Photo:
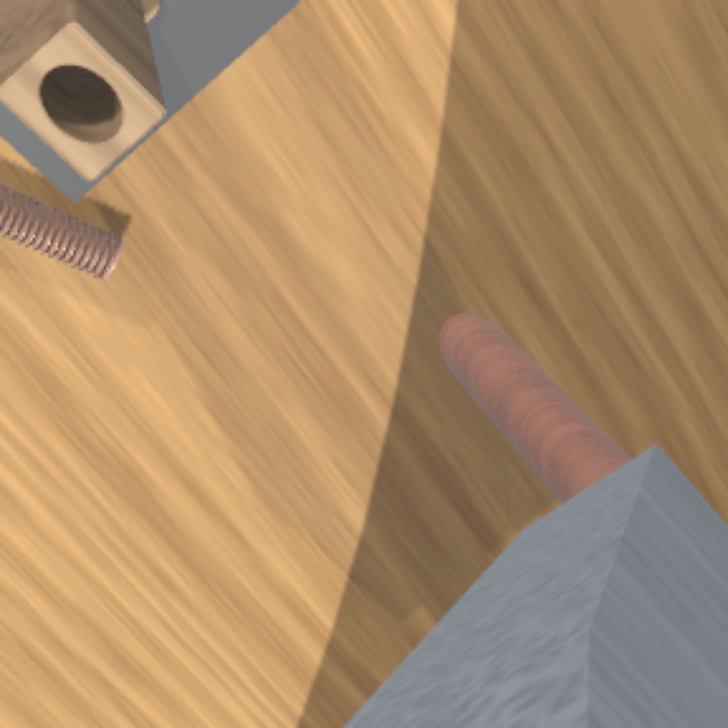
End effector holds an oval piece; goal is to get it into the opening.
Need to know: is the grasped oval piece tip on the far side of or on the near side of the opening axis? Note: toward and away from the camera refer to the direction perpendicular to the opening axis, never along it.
far side
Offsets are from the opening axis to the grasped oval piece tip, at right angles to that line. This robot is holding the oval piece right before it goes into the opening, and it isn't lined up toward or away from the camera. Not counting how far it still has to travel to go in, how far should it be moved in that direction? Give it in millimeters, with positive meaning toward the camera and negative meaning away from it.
+13.6 mm
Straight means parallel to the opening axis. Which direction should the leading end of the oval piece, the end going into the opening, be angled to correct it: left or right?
right
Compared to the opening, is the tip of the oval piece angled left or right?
Left.
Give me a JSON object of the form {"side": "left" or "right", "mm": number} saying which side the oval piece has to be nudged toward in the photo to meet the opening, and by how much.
{"side": "left", "mm": 24.8}
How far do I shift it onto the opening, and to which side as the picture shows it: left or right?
24.8 mm to the left
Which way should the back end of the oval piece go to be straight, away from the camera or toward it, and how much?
Away from the camera, 9 degrees.
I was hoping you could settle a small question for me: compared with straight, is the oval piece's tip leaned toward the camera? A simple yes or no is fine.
No
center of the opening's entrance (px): (82, 105)
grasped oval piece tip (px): (478, 352)
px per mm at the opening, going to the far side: 10.7
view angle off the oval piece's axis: 25 degrees
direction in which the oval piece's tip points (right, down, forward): [-0.23, -0.33, 0.92]
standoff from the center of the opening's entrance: 37.7 mm
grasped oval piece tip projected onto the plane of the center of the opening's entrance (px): (383, 157)
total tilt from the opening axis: 11 degrees
